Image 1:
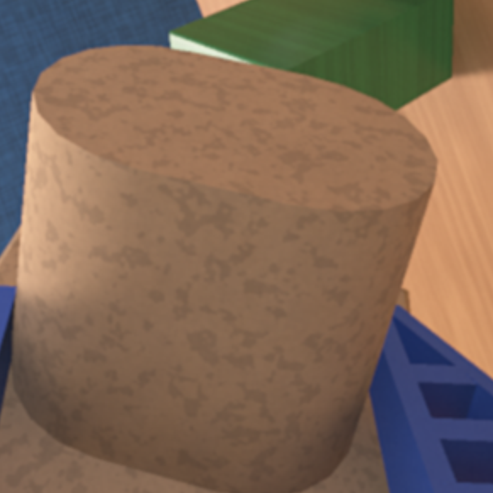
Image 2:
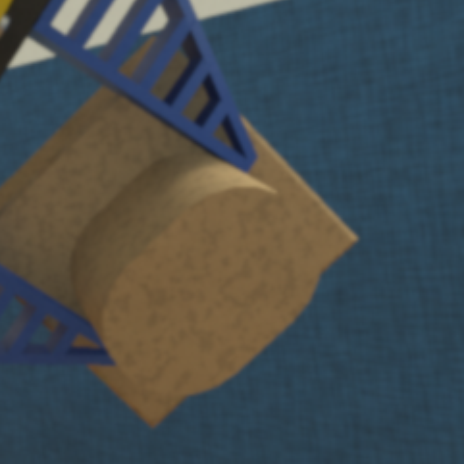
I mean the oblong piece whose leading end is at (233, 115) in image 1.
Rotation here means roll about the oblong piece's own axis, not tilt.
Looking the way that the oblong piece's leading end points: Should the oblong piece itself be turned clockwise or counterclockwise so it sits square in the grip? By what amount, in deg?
Clockwise, 11.4°
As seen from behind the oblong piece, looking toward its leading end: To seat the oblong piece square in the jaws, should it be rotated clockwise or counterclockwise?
Clockwise
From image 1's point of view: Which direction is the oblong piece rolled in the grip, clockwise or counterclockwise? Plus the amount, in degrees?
Clockwise, 11.4°
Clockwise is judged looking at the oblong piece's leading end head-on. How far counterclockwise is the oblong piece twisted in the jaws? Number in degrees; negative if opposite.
-11.4
